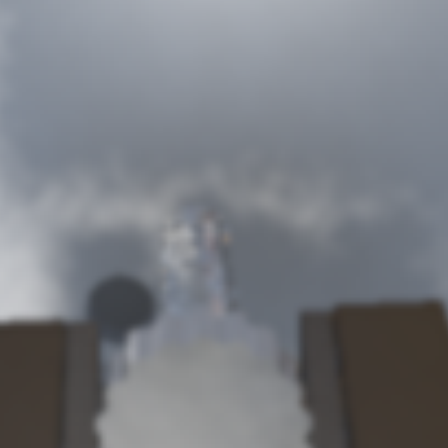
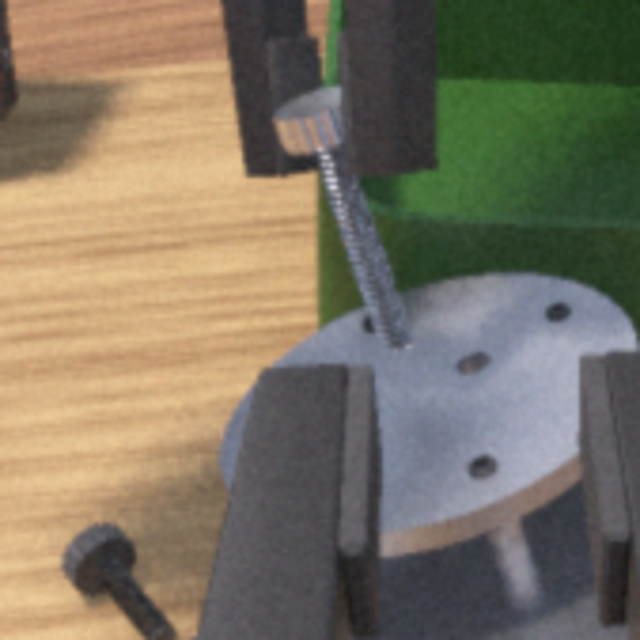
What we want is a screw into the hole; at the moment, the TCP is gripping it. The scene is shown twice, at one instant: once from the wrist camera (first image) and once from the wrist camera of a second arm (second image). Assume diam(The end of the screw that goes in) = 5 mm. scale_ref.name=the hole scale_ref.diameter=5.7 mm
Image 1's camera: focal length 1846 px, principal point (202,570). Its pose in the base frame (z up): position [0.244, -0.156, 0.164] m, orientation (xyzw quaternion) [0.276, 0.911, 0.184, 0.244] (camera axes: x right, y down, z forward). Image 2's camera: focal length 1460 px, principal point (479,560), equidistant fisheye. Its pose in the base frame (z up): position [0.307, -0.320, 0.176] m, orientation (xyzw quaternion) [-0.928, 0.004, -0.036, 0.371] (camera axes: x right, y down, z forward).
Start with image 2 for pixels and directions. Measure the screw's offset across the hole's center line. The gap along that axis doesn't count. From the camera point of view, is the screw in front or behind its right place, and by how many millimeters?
In front, 0.7 mm

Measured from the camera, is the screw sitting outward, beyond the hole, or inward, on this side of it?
Inward

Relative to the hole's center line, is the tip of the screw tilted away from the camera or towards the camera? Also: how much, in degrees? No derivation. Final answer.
Towards, 3 degrees
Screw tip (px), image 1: (194,236)
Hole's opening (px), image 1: (121,310)
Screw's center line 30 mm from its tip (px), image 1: (201,378)
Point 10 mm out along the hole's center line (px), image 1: (113,346)
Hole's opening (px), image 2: (473,363)
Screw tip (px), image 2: (398,345)
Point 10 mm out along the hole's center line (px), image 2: (455,308)
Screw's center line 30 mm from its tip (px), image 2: (336,165)
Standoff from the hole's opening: 7.6 mm
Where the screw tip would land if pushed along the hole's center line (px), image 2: (412,386)
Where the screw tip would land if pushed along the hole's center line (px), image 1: (196,214)
